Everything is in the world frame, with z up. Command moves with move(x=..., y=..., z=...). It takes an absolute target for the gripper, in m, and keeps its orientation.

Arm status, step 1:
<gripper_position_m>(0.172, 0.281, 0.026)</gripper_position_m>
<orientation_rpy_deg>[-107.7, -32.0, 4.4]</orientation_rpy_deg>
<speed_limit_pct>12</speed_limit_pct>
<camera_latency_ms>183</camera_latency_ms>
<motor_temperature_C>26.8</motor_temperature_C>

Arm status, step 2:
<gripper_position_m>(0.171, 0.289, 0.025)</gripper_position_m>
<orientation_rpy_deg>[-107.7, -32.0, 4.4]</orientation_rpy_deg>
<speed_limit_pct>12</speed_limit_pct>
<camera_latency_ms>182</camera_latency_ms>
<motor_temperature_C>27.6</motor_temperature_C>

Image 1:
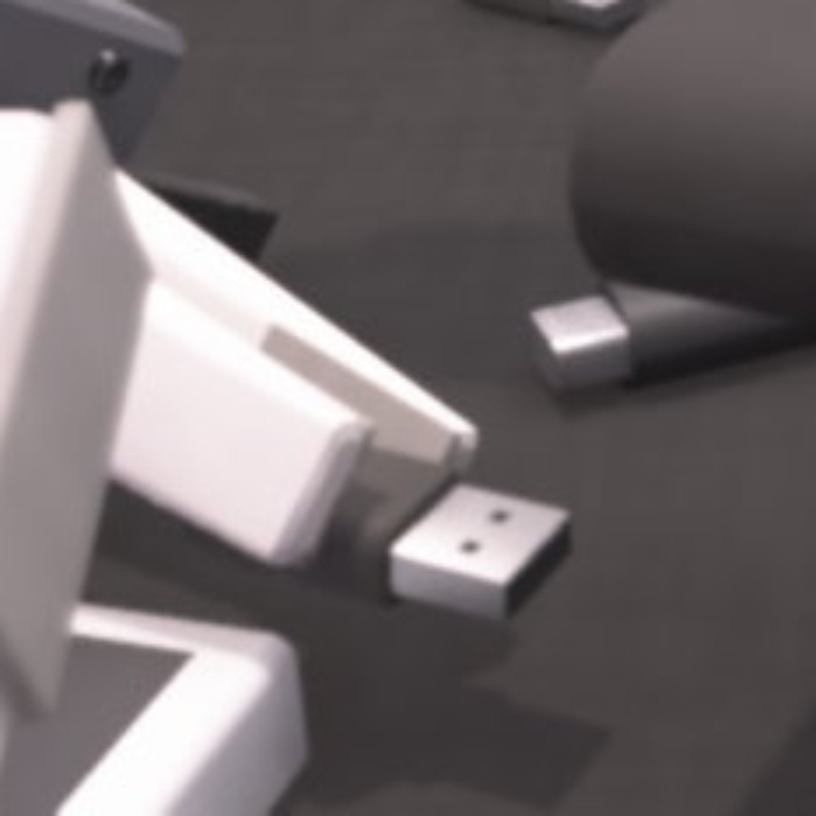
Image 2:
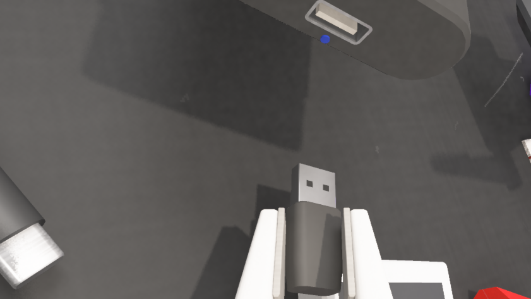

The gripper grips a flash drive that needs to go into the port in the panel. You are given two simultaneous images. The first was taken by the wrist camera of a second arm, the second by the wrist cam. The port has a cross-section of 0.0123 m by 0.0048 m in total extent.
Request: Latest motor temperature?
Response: 27.6 C
